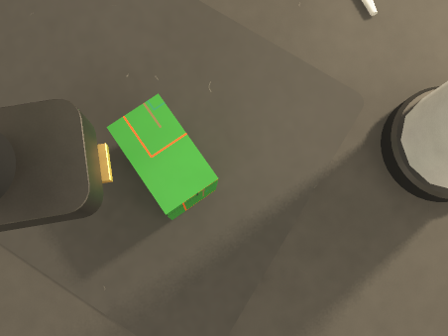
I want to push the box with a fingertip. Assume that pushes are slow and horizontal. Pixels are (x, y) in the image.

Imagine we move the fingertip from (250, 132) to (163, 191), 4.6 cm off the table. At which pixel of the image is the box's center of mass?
(165, 161)

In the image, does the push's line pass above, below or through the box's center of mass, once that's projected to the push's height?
Below it

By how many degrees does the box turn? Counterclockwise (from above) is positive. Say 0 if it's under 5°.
-54
